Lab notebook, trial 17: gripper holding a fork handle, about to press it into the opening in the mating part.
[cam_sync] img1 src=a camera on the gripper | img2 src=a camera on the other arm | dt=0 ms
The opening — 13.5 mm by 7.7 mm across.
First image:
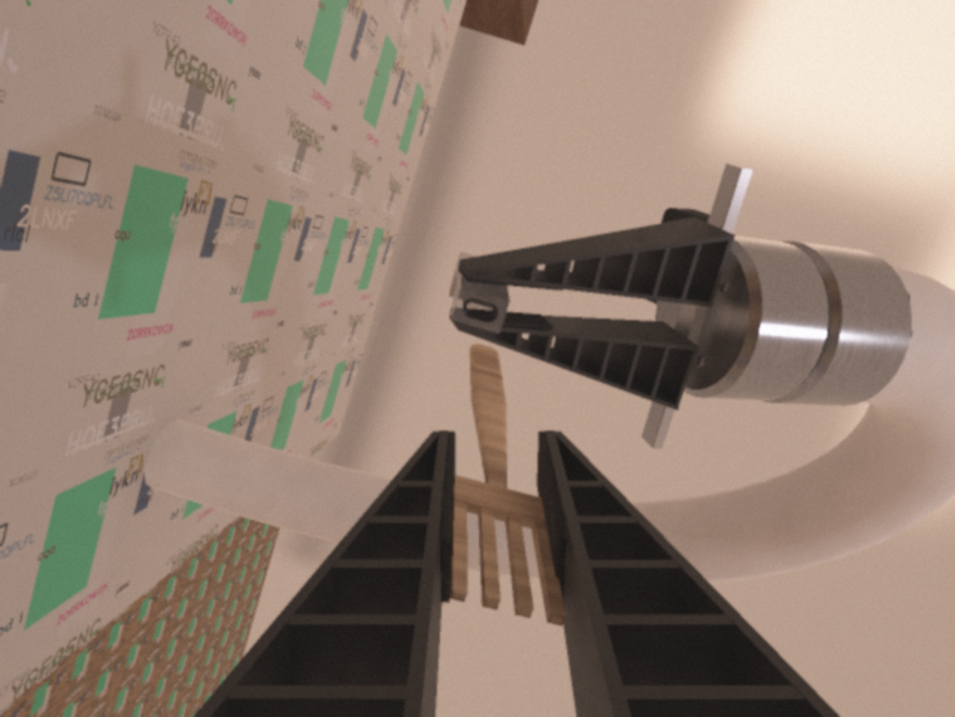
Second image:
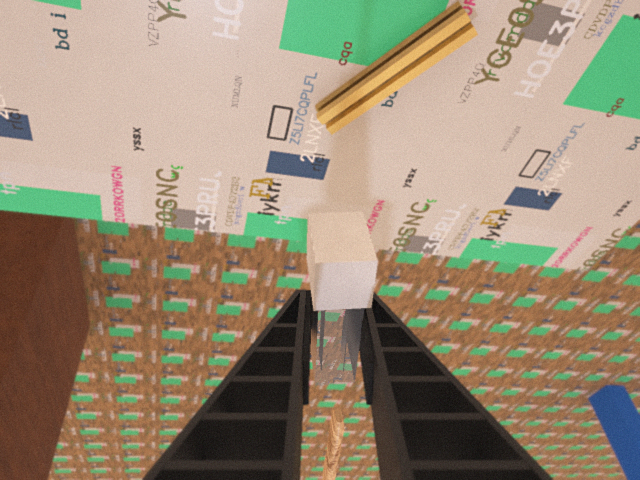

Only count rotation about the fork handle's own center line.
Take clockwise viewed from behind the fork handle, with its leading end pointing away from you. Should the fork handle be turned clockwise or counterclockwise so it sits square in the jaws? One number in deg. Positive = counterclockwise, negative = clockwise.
+17

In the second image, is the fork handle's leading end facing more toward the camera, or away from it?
Toward

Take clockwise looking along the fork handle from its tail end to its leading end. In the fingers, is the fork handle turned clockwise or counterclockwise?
Clockwise
